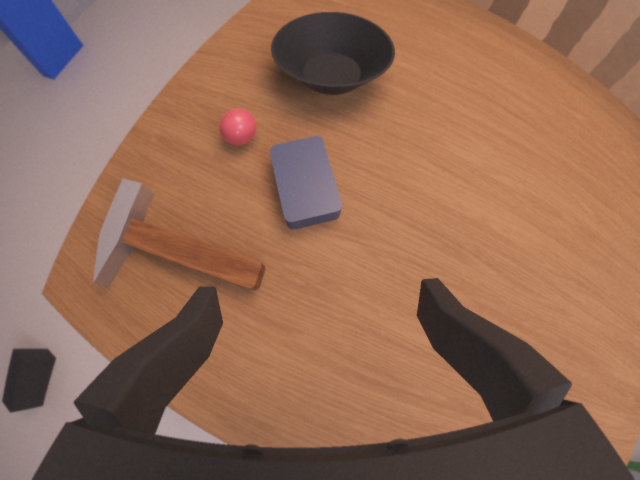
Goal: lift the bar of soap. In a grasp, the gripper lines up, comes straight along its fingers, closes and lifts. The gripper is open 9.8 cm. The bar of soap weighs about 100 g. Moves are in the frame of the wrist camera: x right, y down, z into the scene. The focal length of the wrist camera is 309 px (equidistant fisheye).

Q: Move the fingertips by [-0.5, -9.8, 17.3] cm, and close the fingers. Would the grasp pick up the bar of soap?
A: Yes

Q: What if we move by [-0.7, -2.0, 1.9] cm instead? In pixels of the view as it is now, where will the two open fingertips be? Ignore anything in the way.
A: [216, 263] and [396, 257]

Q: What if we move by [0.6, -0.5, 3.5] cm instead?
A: [246, 286] and [410, 279]
